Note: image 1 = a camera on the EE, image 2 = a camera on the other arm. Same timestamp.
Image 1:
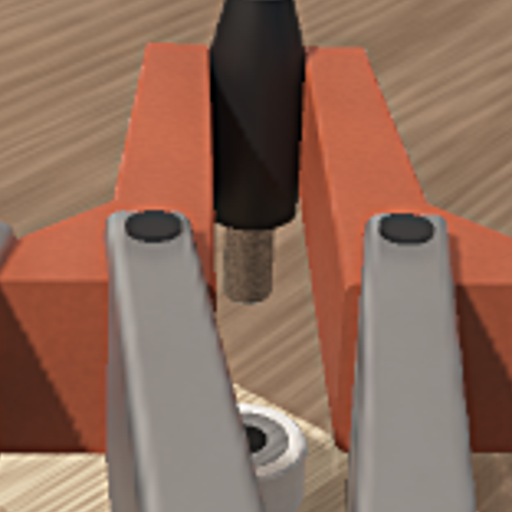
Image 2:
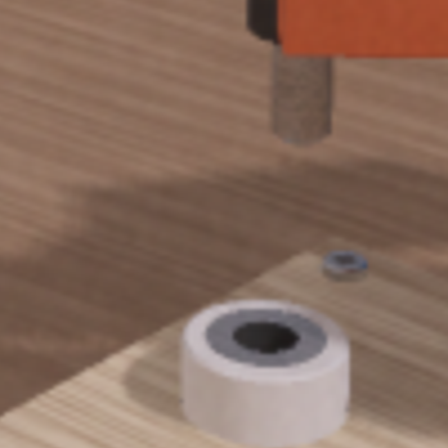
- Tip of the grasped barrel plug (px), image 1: [246, 296]
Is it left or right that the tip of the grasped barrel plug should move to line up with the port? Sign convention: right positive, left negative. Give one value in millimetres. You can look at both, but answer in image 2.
-2.6
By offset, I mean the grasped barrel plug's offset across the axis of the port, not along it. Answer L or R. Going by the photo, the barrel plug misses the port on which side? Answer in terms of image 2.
R
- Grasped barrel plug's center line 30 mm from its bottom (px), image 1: [257, 47]
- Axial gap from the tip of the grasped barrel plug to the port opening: 20.8 mm
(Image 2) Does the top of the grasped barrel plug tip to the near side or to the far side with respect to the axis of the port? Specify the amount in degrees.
0°
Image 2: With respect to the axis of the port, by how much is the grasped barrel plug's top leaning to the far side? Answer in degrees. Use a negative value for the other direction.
0
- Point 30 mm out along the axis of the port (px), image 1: [251, 212]
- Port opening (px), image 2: [265, 337]
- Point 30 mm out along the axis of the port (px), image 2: [273, 42]
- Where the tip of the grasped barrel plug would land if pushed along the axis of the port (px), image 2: [294, 339]
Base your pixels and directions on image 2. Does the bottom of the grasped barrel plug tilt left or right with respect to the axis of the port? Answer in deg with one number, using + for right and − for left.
0
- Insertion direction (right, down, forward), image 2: [0.05, 0.94, 0.35]
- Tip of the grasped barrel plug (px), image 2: [300, 136]
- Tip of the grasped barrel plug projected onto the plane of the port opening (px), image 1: [240, 453]
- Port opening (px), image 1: [241, 439]
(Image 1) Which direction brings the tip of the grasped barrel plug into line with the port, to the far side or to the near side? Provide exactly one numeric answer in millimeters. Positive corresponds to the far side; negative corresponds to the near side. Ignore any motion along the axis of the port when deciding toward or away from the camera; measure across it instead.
2.6
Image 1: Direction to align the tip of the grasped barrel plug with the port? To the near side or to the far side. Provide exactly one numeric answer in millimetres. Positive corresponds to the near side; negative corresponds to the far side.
-2.6
